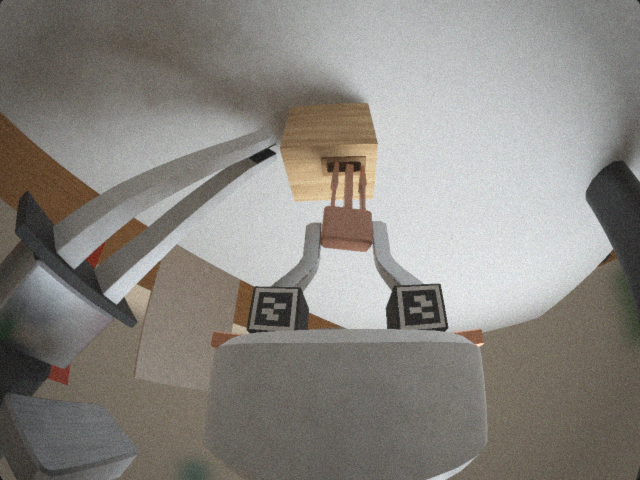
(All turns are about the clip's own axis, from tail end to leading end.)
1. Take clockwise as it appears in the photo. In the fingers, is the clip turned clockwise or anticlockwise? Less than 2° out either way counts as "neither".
clockwise
